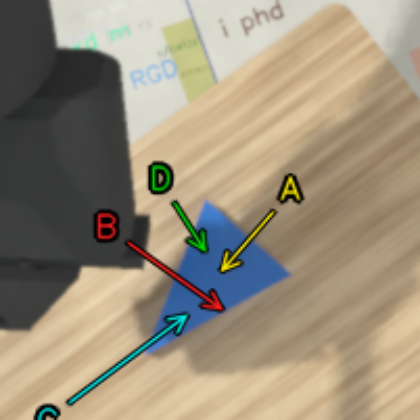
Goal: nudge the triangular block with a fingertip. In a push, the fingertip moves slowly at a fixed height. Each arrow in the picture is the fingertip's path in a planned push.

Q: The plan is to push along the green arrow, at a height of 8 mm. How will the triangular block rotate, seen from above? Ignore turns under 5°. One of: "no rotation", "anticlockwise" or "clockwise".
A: clockwise
